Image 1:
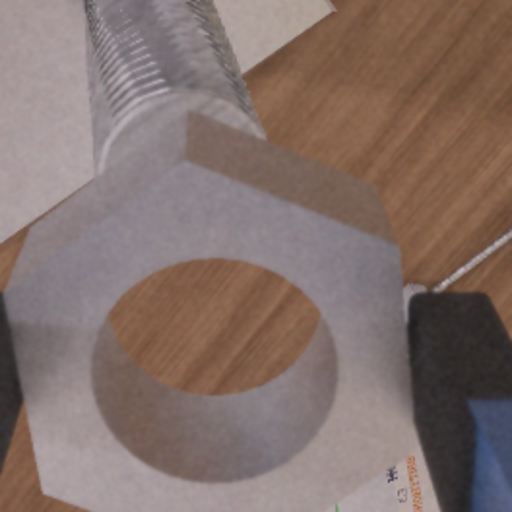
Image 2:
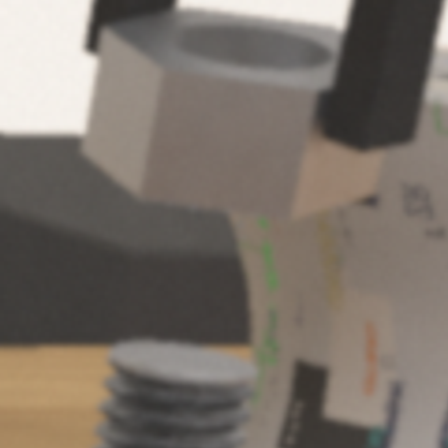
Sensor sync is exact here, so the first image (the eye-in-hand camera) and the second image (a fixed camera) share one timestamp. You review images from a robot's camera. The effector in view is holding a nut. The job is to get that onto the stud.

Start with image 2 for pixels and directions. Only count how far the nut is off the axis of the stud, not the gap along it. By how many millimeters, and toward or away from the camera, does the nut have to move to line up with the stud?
2.3 mm toward the camera.
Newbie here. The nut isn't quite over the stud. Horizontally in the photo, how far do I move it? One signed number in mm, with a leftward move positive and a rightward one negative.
+1.0 mm
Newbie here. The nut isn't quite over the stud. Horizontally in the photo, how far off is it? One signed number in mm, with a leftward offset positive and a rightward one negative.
-1.0 mm
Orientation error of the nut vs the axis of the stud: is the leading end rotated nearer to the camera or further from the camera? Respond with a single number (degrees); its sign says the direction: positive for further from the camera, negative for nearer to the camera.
9.3
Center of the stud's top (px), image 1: (185, 176)
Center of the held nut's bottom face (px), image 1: (214, 297)
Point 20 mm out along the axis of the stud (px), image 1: (200, 243)
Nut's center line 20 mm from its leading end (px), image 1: (214, 372)
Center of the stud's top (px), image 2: (183, 358)
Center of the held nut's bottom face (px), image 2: (225, 173)
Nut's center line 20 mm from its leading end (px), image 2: (250, 49)
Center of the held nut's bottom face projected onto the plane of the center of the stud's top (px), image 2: (190, 356)
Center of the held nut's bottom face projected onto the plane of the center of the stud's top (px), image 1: (190, 192)
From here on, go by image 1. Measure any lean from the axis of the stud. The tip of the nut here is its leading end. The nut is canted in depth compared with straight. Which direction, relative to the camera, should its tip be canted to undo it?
Toward the camera
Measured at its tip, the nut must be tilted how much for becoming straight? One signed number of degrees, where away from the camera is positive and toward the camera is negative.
-8.0°
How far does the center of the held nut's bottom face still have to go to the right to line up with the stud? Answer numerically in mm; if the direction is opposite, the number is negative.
-0.2
